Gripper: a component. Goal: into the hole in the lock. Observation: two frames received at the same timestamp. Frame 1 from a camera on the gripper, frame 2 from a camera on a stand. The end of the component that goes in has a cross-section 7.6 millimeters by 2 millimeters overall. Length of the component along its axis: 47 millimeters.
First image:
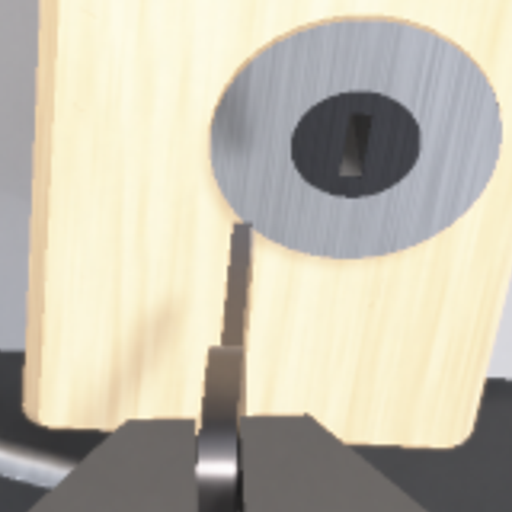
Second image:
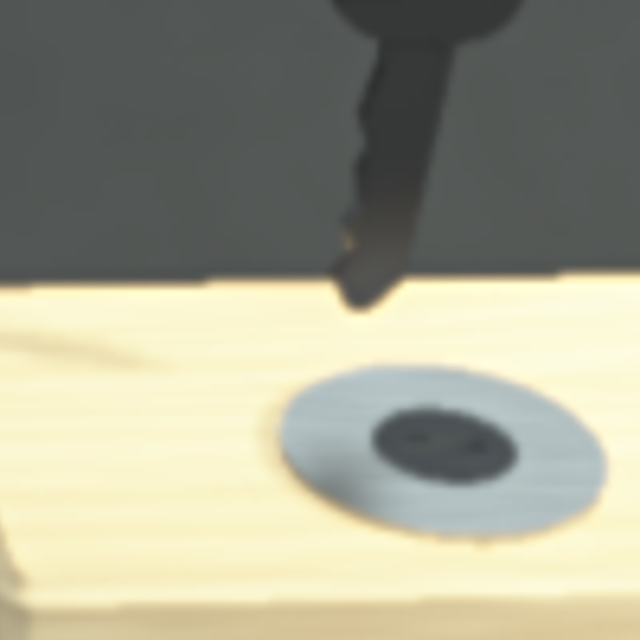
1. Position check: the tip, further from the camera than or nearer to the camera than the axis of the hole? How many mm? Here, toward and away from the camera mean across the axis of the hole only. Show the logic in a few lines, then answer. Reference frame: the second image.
The second image: tip at [355, 308], hole at [444, 446]
The first image: tip at [244, 239], hole at [355, 145]
Let g be the gap along the axis, d the offset away from the second image's camera, and s the offset to the right in the second image
s ≈ -9.9 mm
In the second image it looks 11.6 mm out along the axis: 0.85 g + 0.52 d = 11.6
In the first image it looks -12.5 mm across the axis (right is positive): -0.84 d + 0.55 s = -12.5
Solving: g = 8.5 mm, d = 8.4 mm
Answer: 8.4 mm further
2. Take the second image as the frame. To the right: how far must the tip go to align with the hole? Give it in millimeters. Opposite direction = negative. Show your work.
Tip at [355, 308], hole at [444, 446]
Gap along the axis ≈ 8.4 mm
Pushed straight in, it lands at [344, 384]
Its miss has a component of 107.9 px to the left
Scale that way ≈ 10.88 px/mm
Offset = 107.9 / 10.88 = 9.9 mm
Answer: 9.9
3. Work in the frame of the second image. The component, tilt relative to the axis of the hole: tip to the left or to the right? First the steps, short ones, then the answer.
Tip at [355, 308]
30 mm back along its center line: [420, 17]
If it were straight, that would be at [394, 29]
The difference has a component of 23.8 px to the right
At about 11.1 px/mm, that's 23.8 / 11.1 = 2.1 mm
Its back end leans asin(2.1 / 30) = 4° that way, so its tip points to the left
Answer: Left
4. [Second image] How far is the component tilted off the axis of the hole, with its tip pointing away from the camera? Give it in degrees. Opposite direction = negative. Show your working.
Tip at [355, 308]
30 mm back along its center line: [420, 17]
If it were straight, that would be at [394, 29]
The difference has a component of 17.6 px further from the camera
At about 5.03 px/mm, that's 17.6 / 5.03 = 3.5 mm
Its back end leans asin(3.5 / 30) = 7° that way, so its tip points nearer to the camera
Answer: -7
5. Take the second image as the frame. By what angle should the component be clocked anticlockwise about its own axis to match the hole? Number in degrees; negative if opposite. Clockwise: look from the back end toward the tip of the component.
-7
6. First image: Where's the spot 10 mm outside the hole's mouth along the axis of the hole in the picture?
[364, 203]
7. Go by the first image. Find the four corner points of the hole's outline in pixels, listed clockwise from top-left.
[350, 113], [372, 114], [361, 176], [339, 175]
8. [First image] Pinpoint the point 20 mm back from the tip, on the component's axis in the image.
[234, 354]
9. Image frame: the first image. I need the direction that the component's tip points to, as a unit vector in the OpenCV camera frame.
[0.05, -0.51, 0.86]
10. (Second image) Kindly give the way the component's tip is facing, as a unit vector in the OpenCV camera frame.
[-0.12, 0.91, 0.39]
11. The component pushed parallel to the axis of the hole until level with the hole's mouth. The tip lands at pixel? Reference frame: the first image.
[241, 189]
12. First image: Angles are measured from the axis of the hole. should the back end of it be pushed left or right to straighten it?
right
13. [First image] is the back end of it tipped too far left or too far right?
left
